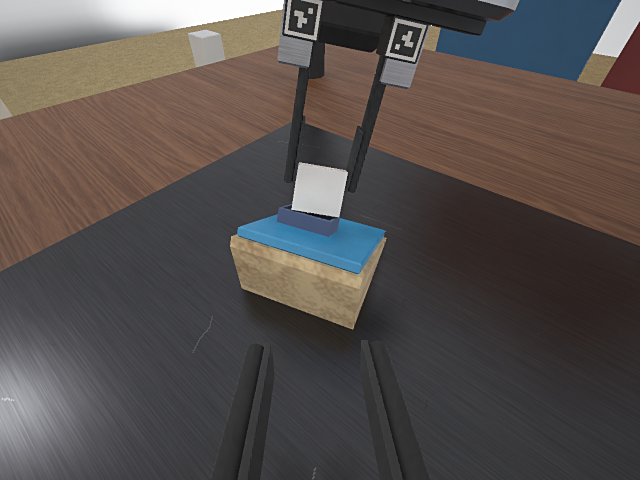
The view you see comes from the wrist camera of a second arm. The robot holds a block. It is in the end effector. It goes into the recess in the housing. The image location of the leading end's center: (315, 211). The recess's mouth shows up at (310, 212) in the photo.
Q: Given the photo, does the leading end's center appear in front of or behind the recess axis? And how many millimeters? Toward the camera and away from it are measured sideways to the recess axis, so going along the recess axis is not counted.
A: Unclear from this view: somewhere between 2.0 mm in front and 11.0 mm behind. I'd look again from closer, or from another side.
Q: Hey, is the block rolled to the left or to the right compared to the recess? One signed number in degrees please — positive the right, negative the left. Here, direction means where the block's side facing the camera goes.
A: 21
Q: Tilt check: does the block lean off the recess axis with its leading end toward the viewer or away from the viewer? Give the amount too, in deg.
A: away, 1°
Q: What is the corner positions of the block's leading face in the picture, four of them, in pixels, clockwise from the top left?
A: (292, 205), (337, 212), (339, 217), (291, 209)
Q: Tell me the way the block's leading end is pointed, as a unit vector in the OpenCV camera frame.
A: [-0.17, 0.94, 0.30]
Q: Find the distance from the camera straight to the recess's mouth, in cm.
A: 20.5 cm
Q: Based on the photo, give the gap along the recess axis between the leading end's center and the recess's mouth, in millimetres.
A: 1.1 mm
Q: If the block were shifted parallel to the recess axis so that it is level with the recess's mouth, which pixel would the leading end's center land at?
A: (314, 212)
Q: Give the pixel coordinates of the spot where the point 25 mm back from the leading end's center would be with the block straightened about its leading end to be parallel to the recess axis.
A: (322, 172)
